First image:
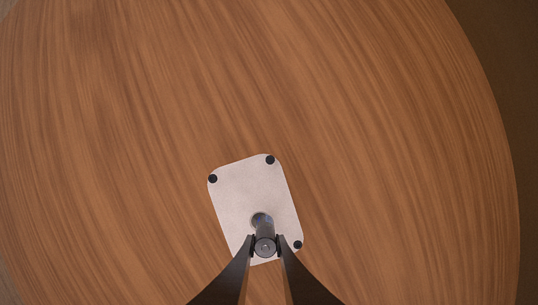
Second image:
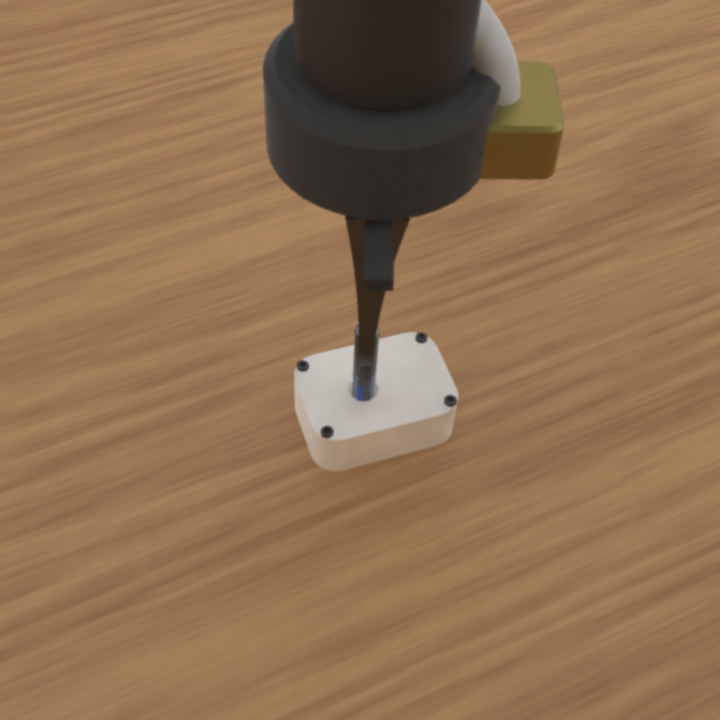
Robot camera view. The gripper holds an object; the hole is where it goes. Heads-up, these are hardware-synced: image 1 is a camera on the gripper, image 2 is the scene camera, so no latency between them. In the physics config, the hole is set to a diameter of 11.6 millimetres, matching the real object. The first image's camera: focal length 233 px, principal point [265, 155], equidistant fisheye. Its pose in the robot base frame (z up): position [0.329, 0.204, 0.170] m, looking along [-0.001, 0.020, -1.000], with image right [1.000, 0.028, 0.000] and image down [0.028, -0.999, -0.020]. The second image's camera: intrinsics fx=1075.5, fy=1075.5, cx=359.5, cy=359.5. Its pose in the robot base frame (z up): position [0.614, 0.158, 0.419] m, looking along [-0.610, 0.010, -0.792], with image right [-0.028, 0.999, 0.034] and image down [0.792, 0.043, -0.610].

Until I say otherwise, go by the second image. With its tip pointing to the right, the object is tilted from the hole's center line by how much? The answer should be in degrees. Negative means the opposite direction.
0
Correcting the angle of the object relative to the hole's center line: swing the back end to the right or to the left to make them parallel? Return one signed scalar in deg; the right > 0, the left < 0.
0
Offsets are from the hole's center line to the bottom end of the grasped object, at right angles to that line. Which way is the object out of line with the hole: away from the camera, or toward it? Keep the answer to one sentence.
It is out of line toward the camera.
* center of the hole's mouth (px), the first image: [260, 221]
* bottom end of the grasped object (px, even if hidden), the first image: [265, 222]
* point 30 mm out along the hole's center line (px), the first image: [258, 236]
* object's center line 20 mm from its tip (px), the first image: [265, 232]
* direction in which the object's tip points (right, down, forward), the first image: [0.00, 0.02, 1.00]
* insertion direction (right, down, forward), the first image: [0.00, 0.02, 1.00]
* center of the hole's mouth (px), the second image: [363, 388]
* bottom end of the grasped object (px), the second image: [363, 392]
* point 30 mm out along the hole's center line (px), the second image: [365, 347]
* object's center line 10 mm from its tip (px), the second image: [364, 379]
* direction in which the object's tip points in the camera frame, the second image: [-0.03, 0.61, 0.79]
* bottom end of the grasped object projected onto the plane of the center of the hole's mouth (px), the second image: [363, 394]
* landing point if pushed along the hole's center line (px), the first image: [265, 221]
